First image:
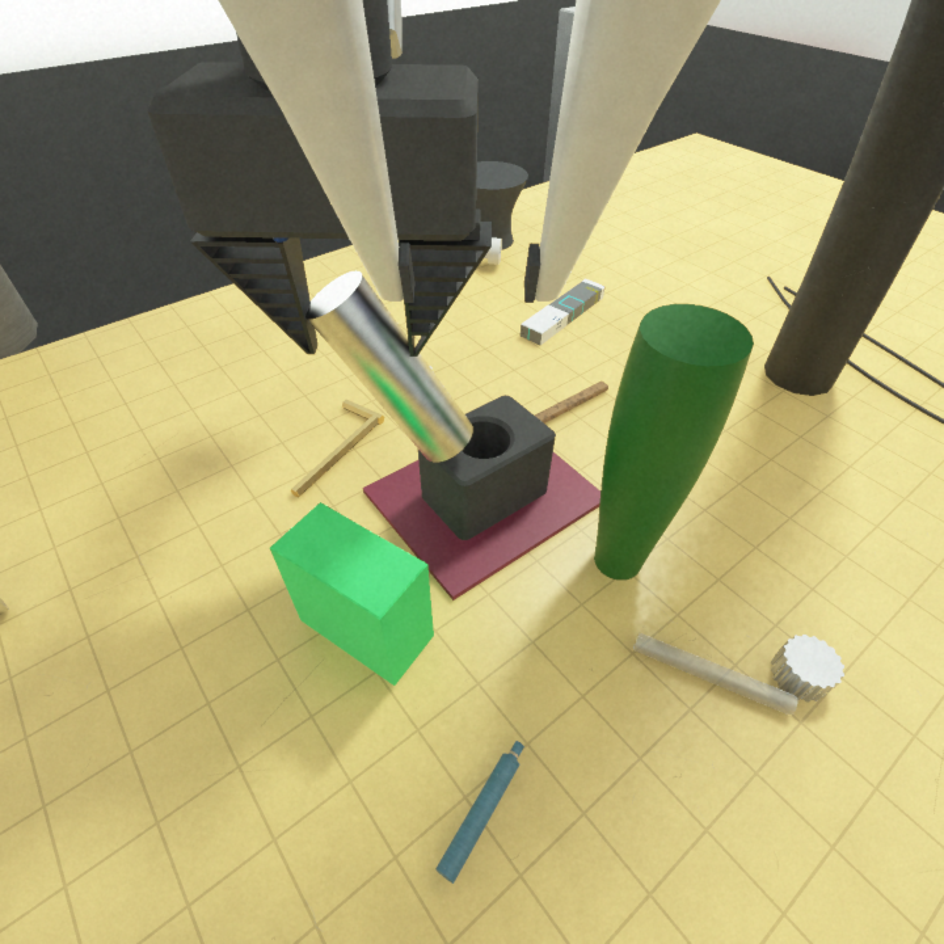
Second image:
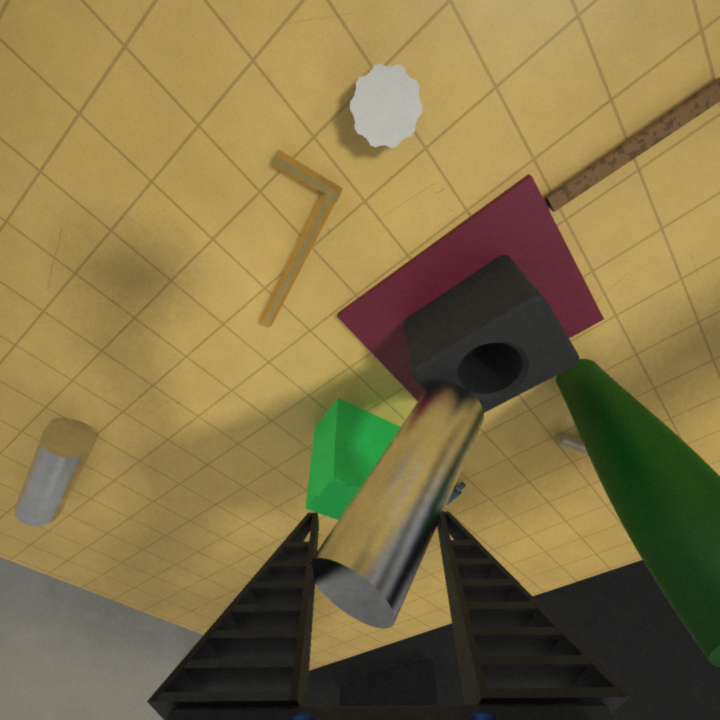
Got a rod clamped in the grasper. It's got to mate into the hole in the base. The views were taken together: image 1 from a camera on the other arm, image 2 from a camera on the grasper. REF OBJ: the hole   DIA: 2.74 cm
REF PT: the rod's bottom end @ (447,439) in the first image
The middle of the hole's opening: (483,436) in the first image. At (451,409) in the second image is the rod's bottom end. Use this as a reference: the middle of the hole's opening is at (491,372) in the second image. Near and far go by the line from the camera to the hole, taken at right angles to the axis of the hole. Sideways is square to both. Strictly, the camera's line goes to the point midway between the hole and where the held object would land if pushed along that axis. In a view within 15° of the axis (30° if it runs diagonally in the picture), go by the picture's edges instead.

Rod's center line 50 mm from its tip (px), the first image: (386,362)
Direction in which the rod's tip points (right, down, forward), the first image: [0.49, 0.60, 0.64]
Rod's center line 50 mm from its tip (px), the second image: (403,497)
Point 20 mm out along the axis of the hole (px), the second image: (505,403)
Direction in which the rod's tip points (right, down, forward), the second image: [0.49, -0.50, 0.71]
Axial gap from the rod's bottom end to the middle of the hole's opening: 9 mm
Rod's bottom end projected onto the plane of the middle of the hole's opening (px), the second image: (447,395)
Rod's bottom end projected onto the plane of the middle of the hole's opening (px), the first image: (448,453)

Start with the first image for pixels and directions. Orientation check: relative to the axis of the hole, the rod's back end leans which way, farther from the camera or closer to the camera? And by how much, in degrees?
Farther, 1 degree

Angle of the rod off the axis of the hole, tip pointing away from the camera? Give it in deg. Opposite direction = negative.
-1

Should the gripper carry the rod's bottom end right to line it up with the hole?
Yes

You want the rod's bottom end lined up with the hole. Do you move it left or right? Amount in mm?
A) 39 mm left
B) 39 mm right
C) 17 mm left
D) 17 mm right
D

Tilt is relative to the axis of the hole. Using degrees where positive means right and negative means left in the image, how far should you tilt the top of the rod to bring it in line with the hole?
30°

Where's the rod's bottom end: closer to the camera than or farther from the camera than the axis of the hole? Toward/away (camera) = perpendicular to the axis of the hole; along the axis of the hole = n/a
Closer

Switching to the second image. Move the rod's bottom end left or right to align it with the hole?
Right
